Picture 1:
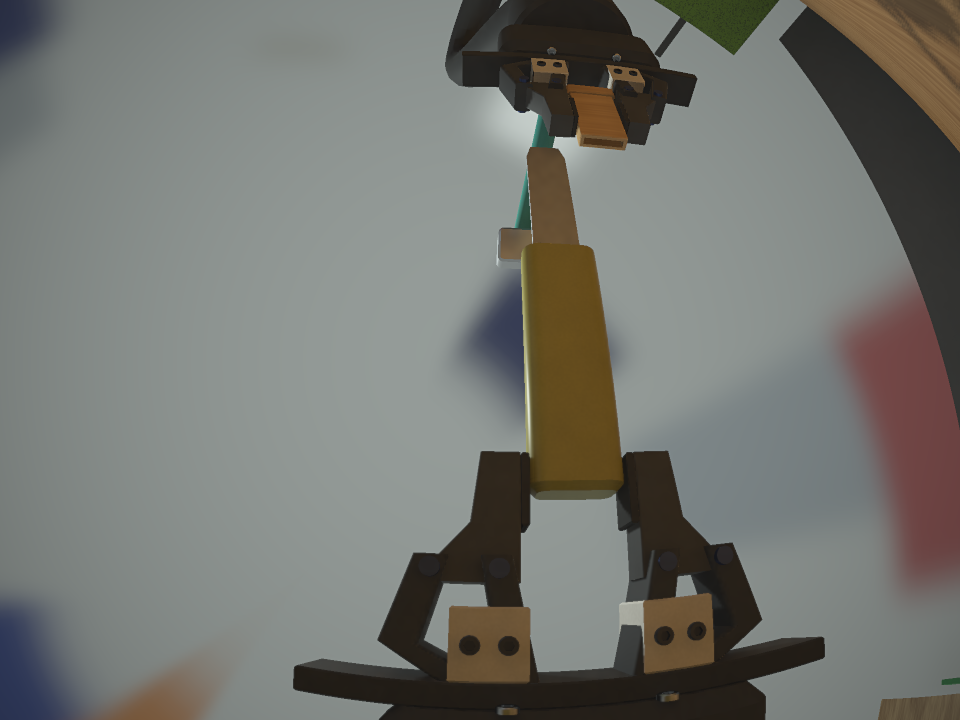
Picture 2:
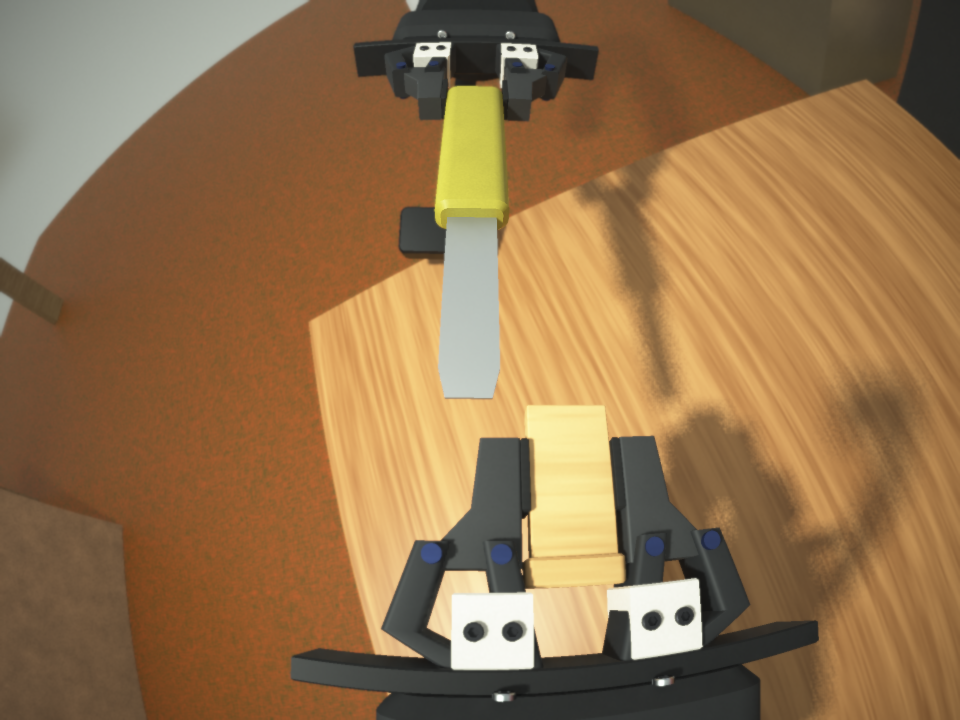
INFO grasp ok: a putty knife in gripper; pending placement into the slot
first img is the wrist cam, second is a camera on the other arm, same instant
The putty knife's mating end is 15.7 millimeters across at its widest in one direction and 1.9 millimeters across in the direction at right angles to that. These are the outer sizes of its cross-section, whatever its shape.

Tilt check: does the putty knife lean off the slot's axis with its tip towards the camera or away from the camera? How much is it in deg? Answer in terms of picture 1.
0 degrees

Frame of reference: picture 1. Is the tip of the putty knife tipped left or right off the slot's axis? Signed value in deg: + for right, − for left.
0
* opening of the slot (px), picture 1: (603, 142)
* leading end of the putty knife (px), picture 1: (544, 148)
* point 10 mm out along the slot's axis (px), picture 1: (607, 156)
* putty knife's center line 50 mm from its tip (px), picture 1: (554, 229)
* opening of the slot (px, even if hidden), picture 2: (564, 409)
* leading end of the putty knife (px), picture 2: (468, 398)
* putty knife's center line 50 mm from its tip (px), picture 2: (471, 246)
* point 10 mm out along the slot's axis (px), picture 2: (561, 374)
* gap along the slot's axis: 1 mm
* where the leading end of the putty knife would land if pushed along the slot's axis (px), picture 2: (468, 401)
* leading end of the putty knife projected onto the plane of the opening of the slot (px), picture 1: (543, 147)

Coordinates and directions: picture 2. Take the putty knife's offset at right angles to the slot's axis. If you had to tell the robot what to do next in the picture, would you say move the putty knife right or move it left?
I'd say move it right.
